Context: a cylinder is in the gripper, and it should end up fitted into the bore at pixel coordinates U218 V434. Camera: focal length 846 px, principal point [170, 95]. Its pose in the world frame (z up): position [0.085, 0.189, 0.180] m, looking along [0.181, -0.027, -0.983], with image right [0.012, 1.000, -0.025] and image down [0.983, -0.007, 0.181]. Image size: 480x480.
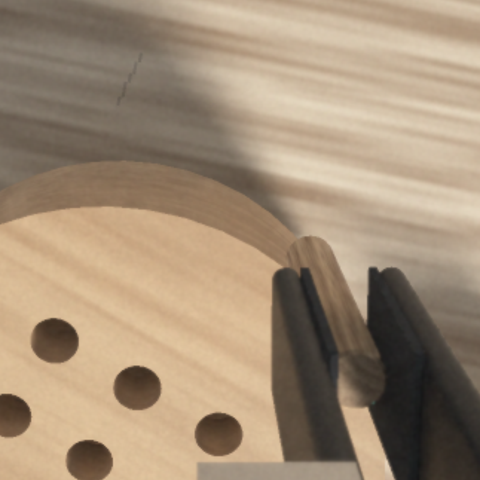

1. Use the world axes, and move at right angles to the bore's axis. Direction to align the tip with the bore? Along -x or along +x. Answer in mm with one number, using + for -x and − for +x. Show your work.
Move right ≈ -22.1 mm, along [-0.17, 0.99, 0.00]
Move farther from the camera ≈ 33.7 mm, along [0.99, 0.17, 0.00]
x: -22.1 × -0.17 + 33.7 × 0.99 = 37.1 mm
Answer: -37.1

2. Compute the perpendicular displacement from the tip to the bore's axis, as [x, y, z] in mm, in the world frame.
[36.9, -16.3, 0.0]

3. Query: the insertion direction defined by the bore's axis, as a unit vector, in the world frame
[0.00, 0.00, -1.00]

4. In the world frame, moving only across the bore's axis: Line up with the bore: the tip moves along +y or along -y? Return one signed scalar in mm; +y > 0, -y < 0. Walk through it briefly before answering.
Move right ≈ -22.1 mm, along [-0.17, 0.99, 0.00]
Move farther from the camera ≈ 33.7 mm, along [0.99, 0.17, 0.00]
y: -22.1 × 0.99 + 33.7 × 0.17 = -16.2 mm
Answer: -16.2

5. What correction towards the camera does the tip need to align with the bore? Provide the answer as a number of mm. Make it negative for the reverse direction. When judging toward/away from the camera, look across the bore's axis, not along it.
-33.7

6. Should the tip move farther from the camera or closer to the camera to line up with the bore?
Farther
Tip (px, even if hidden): [309, 257]
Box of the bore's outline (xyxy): [194, 412, 242, 456]
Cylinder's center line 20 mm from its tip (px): [327, 304]
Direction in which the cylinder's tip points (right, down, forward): [0.03, -0.18, 0.98]
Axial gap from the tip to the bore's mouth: 3.0 mm
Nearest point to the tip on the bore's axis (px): [219, 443]
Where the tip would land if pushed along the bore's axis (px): [307, 251]
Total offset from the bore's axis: 40.3 mm
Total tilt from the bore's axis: 0 degrees
